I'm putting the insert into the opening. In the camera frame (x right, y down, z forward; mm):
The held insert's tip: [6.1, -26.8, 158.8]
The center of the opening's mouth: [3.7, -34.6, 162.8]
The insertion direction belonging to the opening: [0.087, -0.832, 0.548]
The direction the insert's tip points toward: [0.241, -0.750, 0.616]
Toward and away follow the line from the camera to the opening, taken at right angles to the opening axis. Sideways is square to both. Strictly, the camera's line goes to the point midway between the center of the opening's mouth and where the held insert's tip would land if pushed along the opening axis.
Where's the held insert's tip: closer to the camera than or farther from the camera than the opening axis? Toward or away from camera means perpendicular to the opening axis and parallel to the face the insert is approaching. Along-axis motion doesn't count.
Farther

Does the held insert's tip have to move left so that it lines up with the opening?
Yes

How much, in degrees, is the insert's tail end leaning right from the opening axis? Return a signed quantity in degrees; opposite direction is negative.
-9

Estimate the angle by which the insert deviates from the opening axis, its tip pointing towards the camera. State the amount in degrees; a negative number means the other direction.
-6
